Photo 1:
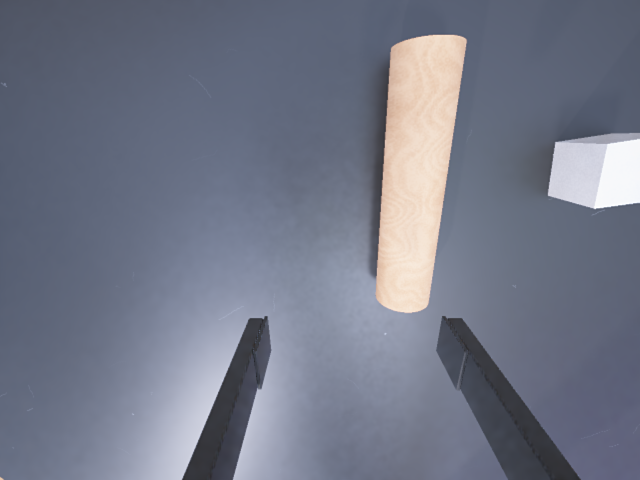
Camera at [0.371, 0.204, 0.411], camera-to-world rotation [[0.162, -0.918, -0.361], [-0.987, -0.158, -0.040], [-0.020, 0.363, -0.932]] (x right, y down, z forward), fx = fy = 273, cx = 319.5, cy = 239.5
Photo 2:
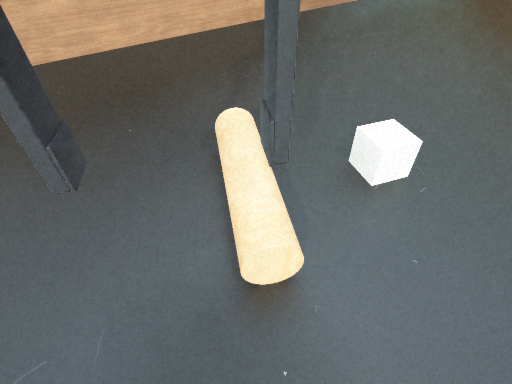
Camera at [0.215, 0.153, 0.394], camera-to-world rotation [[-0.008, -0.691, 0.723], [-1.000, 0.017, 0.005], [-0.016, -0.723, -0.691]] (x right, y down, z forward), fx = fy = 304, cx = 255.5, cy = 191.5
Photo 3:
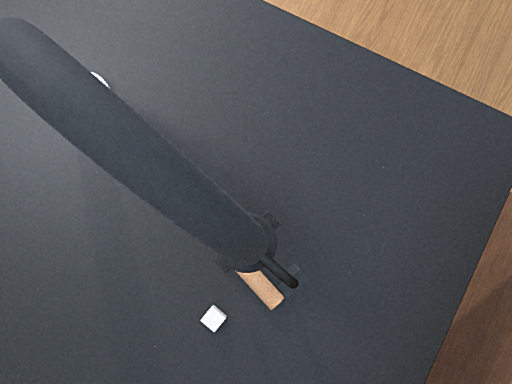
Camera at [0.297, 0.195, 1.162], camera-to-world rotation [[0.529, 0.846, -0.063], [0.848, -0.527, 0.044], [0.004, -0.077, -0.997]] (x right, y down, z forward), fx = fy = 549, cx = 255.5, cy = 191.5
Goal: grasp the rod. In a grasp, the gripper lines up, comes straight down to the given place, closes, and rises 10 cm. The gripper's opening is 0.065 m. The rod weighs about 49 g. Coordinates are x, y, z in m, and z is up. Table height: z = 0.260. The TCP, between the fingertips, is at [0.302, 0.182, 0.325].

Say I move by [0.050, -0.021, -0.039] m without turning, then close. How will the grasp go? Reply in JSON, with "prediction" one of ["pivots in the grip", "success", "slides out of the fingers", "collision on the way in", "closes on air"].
{"prediction": "slides out of the fingers"}

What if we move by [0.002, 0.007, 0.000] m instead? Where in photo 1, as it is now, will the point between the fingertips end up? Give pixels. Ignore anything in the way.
[337, 327]

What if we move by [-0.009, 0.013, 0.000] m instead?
[316, 347]
